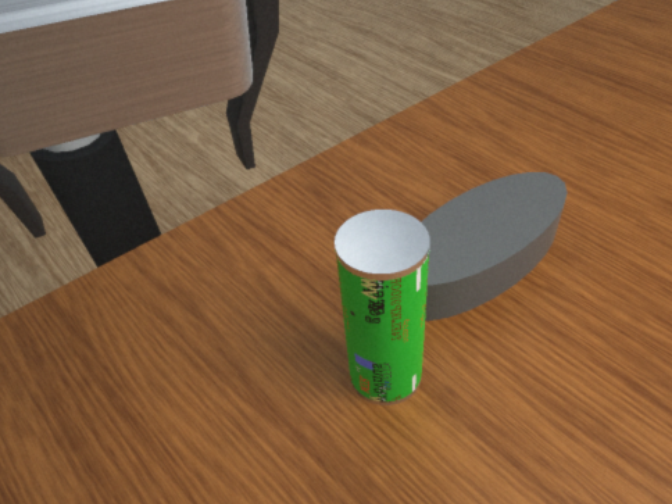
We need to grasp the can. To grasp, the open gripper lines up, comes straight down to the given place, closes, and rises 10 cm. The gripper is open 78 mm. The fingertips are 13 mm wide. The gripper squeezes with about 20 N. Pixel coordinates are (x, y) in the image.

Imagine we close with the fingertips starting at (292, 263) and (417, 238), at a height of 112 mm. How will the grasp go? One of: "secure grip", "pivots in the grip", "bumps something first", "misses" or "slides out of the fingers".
slides out of the fingers
